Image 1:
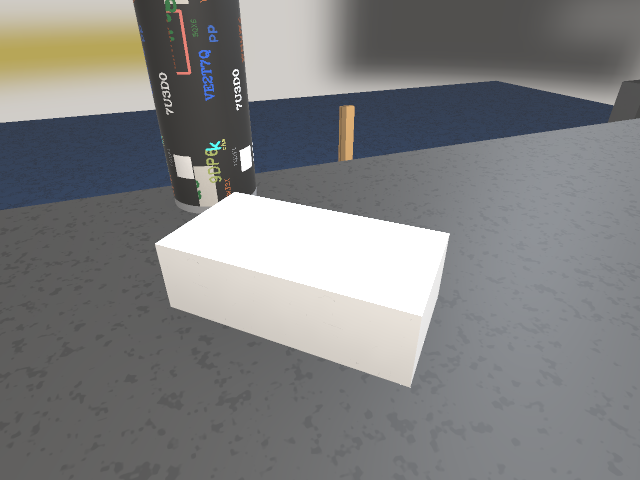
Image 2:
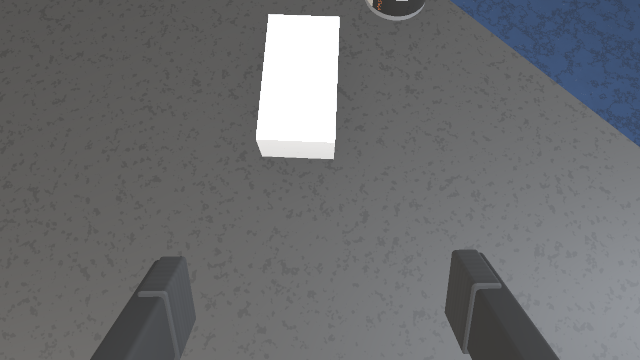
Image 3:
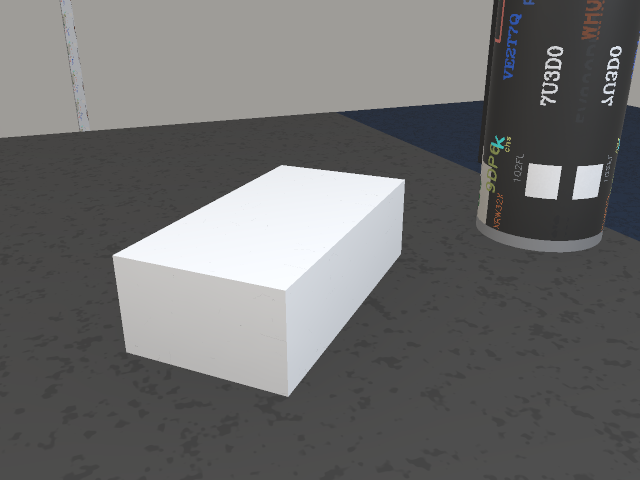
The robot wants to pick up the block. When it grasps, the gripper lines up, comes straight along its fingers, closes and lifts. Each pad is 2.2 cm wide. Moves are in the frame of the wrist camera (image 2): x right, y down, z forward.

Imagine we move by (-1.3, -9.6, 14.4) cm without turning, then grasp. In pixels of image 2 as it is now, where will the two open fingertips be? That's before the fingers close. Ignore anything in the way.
(240, 90) and (361, 88)

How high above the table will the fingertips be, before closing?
3.7 cm

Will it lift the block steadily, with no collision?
Yes
